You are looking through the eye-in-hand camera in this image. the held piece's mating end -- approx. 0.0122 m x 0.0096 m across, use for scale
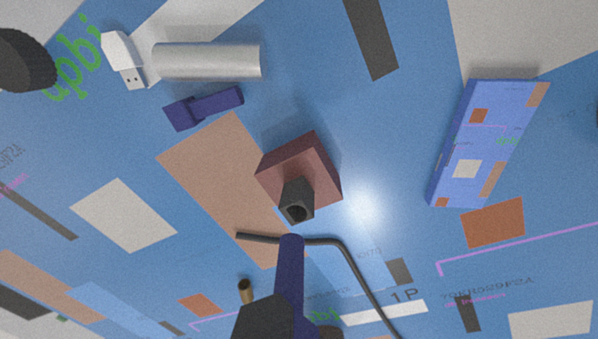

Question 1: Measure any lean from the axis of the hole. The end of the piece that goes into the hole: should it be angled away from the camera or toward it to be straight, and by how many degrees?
Away from the camera, 4.7°
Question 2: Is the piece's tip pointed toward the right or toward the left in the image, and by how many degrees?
Toward the left, 2.7°
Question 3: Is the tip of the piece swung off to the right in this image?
No.
